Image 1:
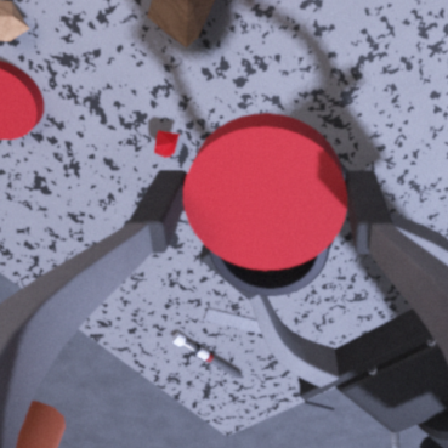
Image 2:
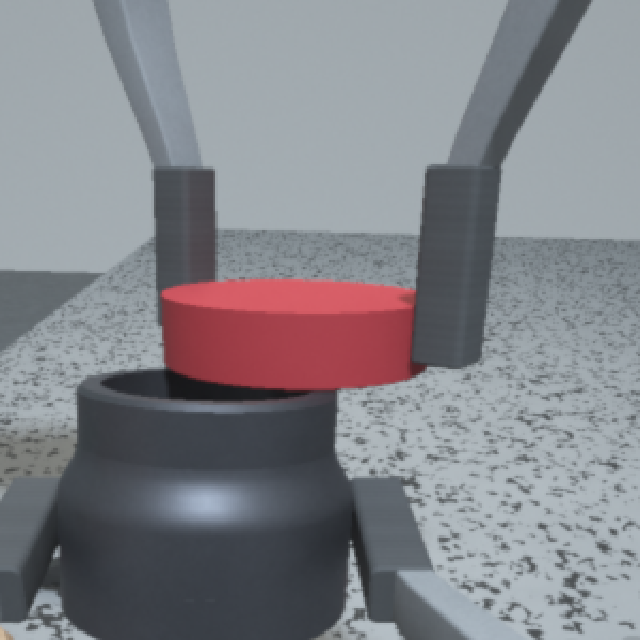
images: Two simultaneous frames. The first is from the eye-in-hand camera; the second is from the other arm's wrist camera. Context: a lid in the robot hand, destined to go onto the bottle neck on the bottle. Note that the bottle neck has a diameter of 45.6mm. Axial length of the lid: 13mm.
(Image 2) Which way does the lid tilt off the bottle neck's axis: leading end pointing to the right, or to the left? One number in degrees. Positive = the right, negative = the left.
1
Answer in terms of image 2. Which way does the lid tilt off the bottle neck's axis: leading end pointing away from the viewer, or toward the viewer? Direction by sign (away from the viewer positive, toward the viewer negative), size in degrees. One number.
5
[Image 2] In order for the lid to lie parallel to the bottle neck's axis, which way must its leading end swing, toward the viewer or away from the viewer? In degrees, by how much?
toward, 5°
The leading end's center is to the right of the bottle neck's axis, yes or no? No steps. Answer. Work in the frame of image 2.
yes
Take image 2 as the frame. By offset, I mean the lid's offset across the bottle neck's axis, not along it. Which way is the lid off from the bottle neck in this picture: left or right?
right
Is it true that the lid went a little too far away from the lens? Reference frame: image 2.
Yes
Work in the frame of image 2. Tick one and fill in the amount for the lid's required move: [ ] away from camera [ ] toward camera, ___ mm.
Toward camera, 20 mm
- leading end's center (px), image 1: (267, 185)
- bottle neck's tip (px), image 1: (268, 246)
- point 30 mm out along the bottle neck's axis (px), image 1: (259, 296)
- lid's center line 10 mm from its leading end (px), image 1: (265, 199)
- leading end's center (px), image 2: (294, 360)
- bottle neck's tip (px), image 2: (208, 383)
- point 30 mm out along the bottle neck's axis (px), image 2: (212, 202)
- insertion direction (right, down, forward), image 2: [-0.03, 0.96, 0.27]
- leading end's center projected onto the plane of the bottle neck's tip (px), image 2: (293, 372)
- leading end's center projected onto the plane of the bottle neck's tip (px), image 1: (268, 182)
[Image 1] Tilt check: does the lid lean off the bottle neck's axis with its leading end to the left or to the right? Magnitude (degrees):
left, 3°
